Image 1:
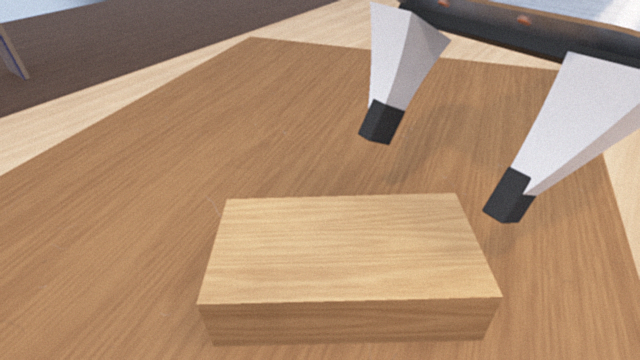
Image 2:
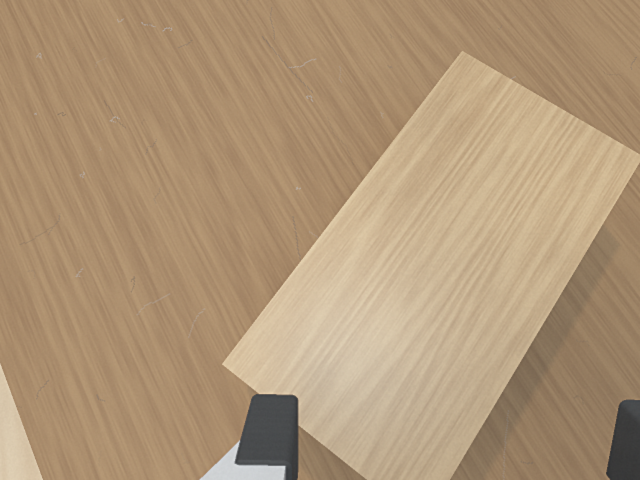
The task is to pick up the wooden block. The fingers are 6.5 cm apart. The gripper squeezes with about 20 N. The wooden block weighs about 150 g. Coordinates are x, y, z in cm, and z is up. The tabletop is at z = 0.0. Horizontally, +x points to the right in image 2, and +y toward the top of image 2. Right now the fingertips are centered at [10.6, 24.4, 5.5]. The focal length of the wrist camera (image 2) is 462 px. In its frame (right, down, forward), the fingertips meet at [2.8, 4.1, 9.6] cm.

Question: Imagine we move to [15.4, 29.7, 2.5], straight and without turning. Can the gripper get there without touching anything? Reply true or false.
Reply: false
